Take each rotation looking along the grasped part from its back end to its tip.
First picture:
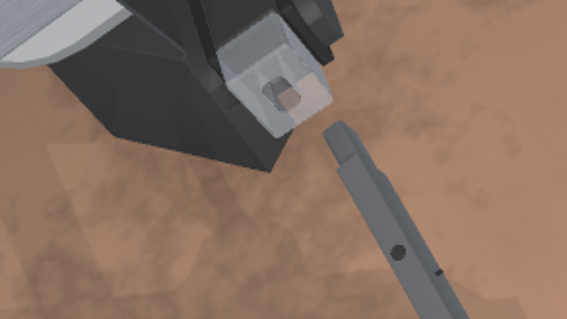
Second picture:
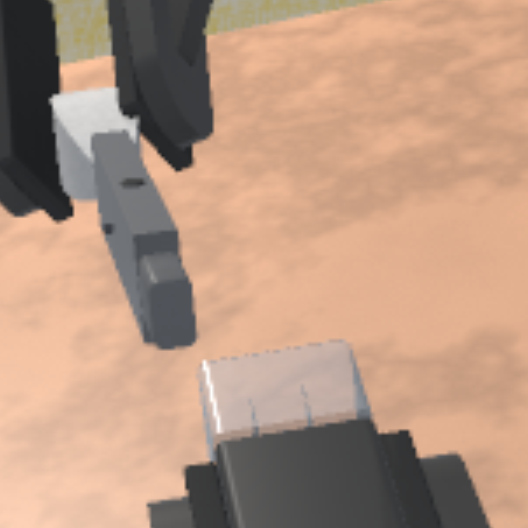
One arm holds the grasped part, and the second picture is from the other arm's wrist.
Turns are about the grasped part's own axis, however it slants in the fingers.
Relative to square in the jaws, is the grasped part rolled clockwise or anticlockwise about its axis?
Anticlockwise
